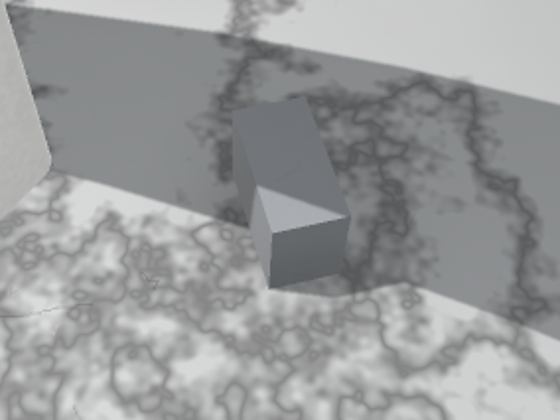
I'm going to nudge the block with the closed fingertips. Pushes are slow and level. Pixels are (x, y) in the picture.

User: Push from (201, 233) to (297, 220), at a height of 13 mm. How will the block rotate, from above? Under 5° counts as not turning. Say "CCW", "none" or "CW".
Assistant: CCW
